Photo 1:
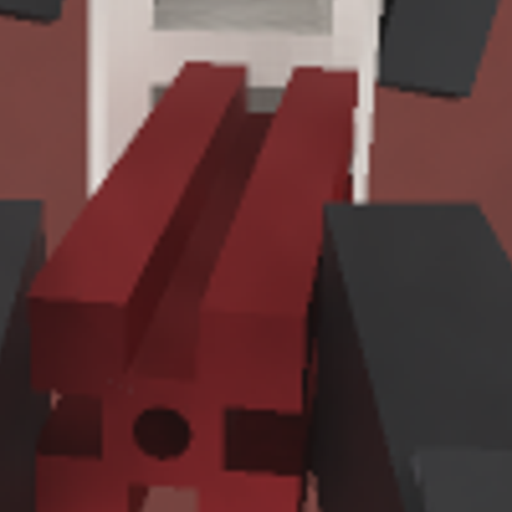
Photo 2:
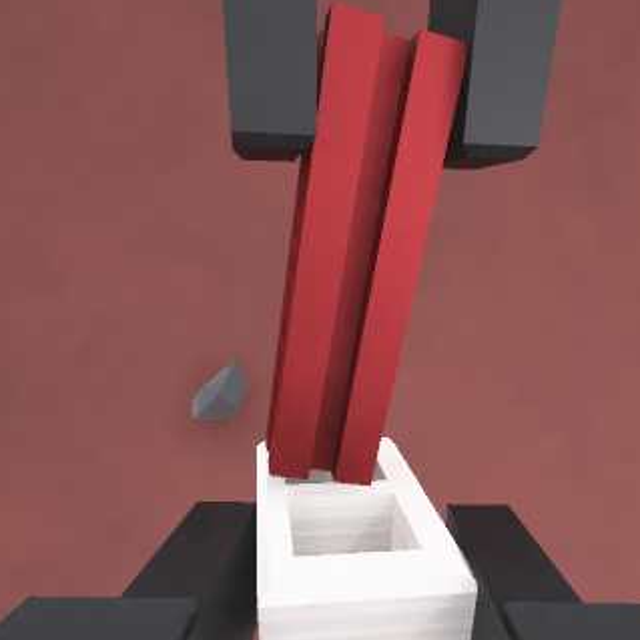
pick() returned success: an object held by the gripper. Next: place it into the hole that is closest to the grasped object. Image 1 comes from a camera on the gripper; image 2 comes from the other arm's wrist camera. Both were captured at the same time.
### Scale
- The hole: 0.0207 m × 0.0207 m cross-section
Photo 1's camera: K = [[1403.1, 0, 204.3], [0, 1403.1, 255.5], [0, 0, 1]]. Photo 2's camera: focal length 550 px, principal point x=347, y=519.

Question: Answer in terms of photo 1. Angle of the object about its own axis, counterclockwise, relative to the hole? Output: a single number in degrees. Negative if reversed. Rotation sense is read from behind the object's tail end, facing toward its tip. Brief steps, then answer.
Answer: Across its tip, its midline runs from x=185, y=144 to x=354, y=153
Matched to the hole, that would run from x=185, y=142 to x=354, y=155
So it's rolled about 1° counterclockwise
Answer: 1

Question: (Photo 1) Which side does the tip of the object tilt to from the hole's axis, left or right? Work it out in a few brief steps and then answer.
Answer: Tip at x=269, y=148
50 mm back along its center line: x=203, y=322
If it were straight, that would be at x=300, y=325
The difference has a component of 95.3 px left
At about 11.81 px/mm, that's 95.3 / 11.81 = 8.1 mm
Its tail end leans asin(8.1 / 50) = 9° that way, so its tip points right
Answer: right

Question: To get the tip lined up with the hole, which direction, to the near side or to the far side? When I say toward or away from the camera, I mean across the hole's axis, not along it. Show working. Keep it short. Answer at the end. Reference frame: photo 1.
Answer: Photo 1: tip at x=269, y=148, hole at x=235, y=170
Photo 2: tip at x=315, y=461, hole at x=331, y=462
Let g be the gap along the axis, d the offset away from photo 1's camera, and s the offset to the right in photo 1
s ≈ 4.3 mm
In photo 1 it looks -2.1 mm out along the axis: 0.31 g + 0.95 d - 0.04 s = -2.1
In photo 2 it looks 0.2 mm out along the axis: 0.92 g + 0.37 d - 0.11 s = 0.2
Solving: g = 1.8 mm, d = -2.6 mm
Answer: far side

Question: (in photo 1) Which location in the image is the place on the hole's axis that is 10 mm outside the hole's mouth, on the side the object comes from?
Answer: x=238, y=197

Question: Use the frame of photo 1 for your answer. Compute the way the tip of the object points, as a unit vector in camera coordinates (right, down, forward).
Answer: [0.15, -0.37, 0.92]

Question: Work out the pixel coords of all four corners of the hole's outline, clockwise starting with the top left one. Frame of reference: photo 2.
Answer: x=281, y=447, x=369, y=444, x=387, y=480, x=285, y=484

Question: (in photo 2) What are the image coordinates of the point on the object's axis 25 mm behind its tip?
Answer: x=336, y=339

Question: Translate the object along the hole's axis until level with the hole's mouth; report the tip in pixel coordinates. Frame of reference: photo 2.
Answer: x=315, y=469

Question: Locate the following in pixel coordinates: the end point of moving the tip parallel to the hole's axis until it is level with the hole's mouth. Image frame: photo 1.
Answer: x=268, y=144

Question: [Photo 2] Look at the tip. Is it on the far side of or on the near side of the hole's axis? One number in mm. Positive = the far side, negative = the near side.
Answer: -3.7
